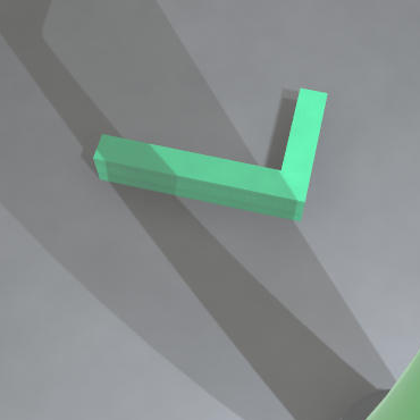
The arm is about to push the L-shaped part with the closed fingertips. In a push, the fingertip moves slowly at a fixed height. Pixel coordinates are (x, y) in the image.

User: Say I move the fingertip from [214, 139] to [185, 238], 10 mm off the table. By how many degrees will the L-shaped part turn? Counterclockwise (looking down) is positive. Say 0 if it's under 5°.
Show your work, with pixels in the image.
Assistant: In the image, it goes mostly down.
The center of mass is at [235, 166].
The push's line passes left of the center of mass.
Pushing down, left of the center of mass, turns it counterclockwise.
Answer: 23
